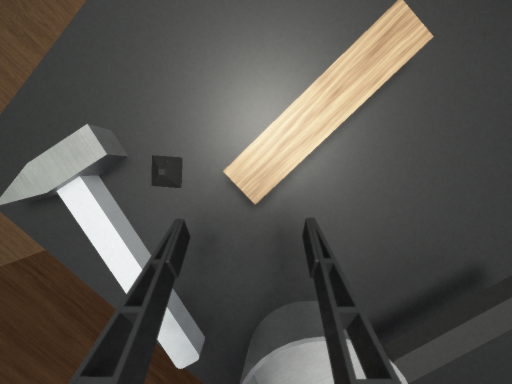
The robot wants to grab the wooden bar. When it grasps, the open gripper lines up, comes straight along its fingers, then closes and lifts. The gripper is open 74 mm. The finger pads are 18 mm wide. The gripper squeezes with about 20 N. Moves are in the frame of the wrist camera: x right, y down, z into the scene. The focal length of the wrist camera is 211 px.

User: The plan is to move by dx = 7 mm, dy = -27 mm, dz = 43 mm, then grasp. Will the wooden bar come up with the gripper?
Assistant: No.

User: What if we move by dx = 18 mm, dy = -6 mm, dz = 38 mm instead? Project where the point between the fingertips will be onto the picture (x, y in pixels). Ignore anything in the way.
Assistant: (269, 212)

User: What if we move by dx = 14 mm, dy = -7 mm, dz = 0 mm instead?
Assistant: (266, 217)
